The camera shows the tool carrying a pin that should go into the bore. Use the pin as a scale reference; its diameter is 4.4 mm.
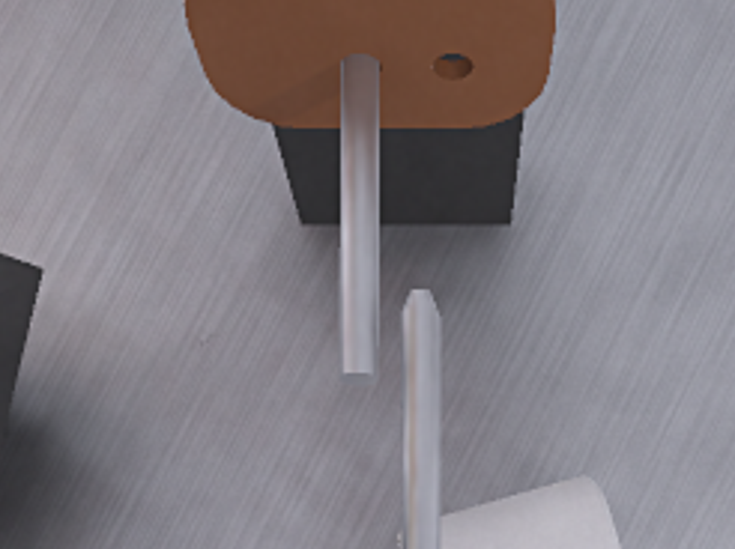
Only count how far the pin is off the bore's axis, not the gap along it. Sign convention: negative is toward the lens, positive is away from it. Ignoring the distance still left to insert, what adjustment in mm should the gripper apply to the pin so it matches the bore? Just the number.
1
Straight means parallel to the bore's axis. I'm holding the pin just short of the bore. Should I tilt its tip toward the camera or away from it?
Away from the camera.
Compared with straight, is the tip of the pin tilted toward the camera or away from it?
The tip is tilted 9.5° toward the camera.
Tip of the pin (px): x=420, y=291
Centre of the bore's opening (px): x=452, y=66
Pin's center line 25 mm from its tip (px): x=421, y=521
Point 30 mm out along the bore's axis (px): x=452, y=326
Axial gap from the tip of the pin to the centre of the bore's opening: 26 mm
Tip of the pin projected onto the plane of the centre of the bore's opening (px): x=420, y=61
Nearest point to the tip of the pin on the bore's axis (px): x=452, y=295
